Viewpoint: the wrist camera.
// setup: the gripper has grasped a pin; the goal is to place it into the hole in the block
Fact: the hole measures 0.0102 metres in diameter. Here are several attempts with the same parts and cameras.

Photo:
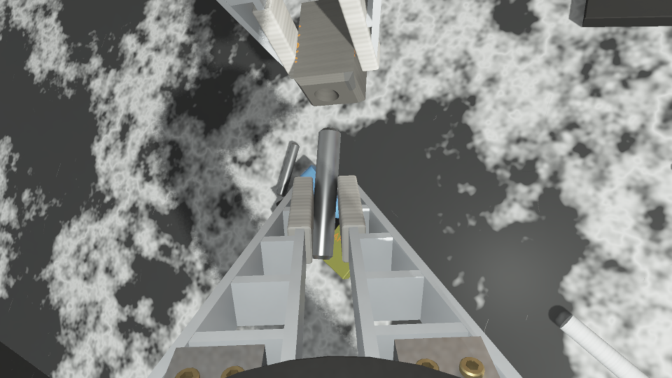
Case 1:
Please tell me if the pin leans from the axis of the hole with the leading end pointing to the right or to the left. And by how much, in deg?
0°

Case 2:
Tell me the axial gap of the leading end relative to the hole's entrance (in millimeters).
17

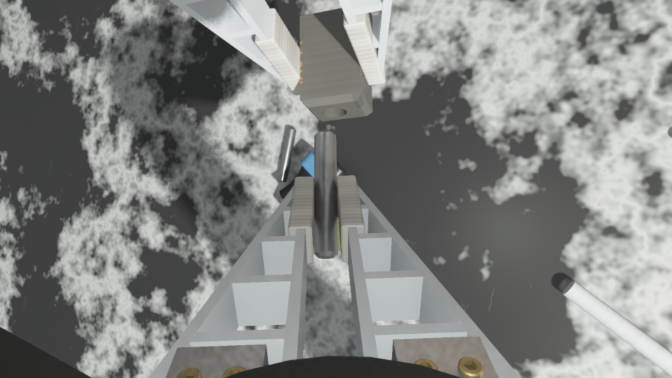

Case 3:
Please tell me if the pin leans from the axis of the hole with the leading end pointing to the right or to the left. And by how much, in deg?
0°

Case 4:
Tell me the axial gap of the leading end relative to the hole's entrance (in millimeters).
9

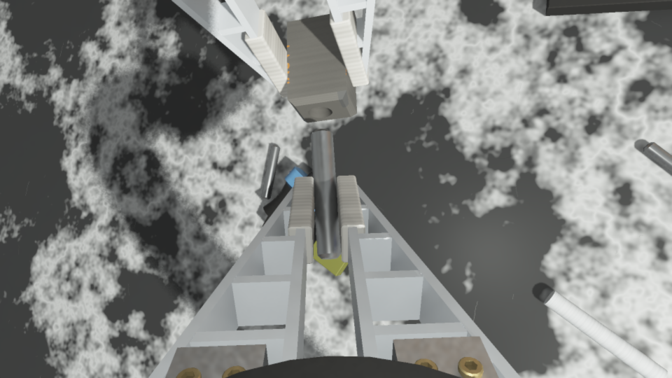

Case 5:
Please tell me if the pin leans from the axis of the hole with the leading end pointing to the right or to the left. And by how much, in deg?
2° left

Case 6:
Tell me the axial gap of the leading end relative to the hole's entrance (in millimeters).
12

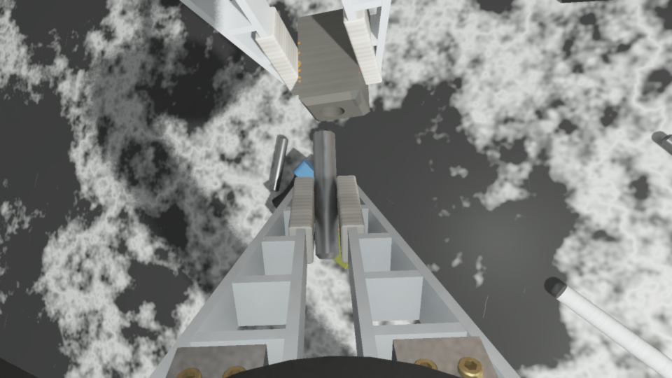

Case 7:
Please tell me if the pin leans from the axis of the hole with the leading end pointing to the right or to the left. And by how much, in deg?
0°

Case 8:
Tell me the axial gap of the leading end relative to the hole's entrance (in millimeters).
10

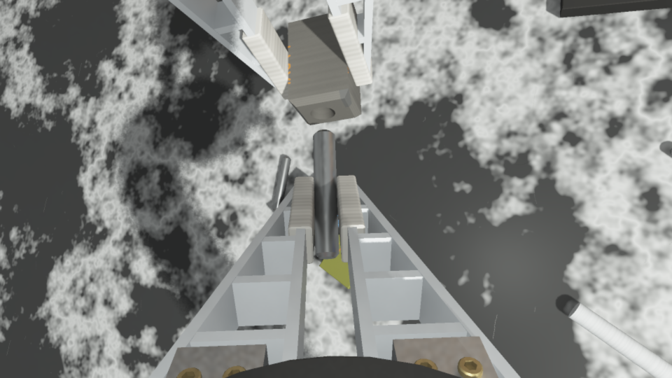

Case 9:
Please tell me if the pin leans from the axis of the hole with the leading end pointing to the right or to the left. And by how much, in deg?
0°

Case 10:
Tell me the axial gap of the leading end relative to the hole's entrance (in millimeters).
9

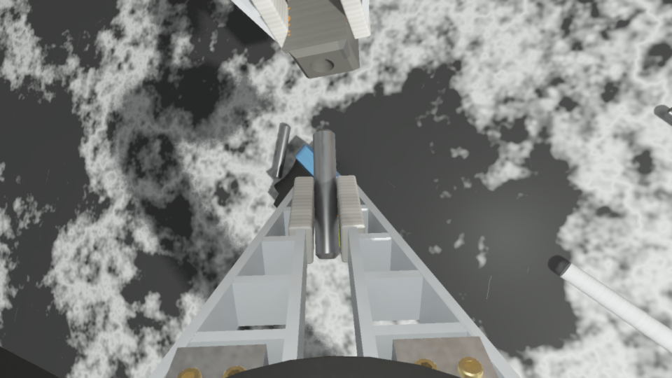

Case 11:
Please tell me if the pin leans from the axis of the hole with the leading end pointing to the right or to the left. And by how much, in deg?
0°

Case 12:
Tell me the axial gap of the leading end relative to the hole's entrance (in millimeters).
30

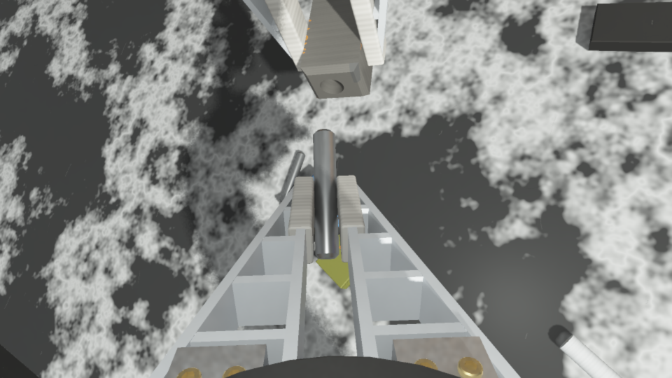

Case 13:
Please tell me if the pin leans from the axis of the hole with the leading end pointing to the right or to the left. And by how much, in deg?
9° left

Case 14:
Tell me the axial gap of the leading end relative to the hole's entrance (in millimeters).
23

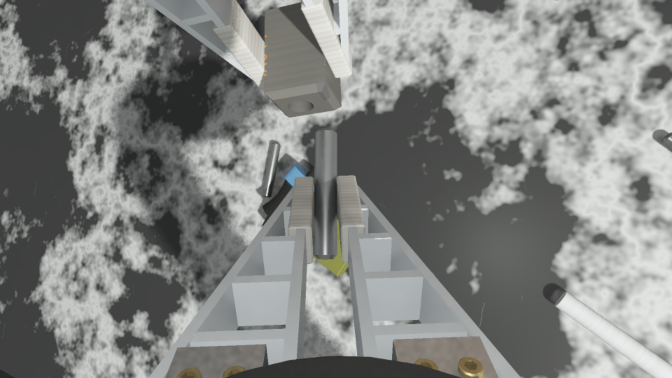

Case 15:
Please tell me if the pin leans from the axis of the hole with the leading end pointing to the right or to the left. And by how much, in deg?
2° right

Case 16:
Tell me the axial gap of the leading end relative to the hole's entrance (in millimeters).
10
